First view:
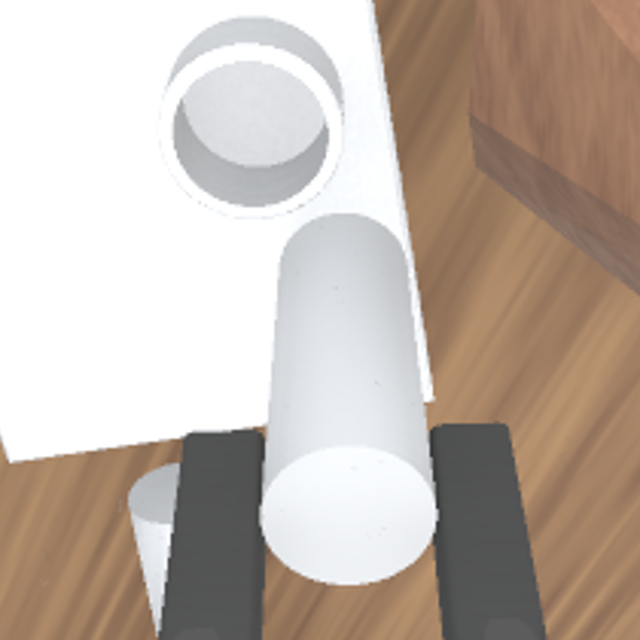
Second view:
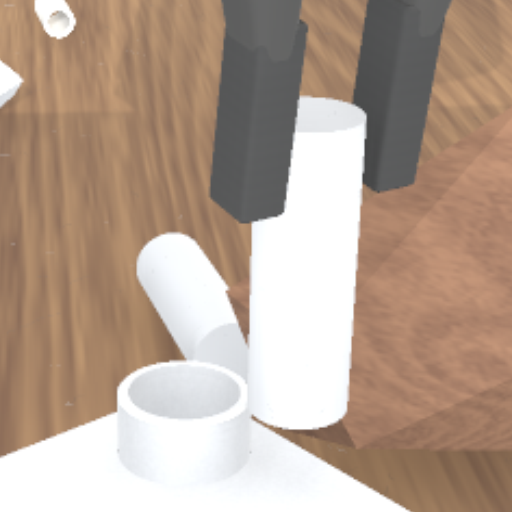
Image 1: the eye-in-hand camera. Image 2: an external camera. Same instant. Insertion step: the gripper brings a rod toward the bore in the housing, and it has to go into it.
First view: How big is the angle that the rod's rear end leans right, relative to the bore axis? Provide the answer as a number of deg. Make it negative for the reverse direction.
0
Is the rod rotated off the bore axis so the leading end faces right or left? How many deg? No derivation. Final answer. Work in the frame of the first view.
0°
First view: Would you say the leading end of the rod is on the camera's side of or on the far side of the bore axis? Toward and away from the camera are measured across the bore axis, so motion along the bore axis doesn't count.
far side
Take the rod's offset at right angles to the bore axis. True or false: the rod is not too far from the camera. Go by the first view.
False
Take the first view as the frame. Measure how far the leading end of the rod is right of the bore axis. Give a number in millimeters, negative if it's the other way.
+12
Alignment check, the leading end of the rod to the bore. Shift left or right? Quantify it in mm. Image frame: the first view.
12 mm left
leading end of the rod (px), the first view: (343, 271)
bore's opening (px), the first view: (250, 136)
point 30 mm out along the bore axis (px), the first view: (234, 253)
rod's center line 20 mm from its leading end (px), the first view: (345, 358)
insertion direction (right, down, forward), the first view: [-0.03, -0.49, 0.87]
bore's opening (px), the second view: (184, 391)
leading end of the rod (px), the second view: (297, 404)
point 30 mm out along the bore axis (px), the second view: (185, 218)
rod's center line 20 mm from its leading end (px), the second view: (302, 287)
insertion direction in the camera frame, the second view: [-0.02, 0.87, 0.49]
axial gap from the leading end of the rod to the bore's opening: 3 mm
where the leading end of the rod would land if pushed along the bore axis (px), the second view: (296, 419)
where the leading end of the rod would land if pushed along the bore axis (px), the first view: (343, 260)
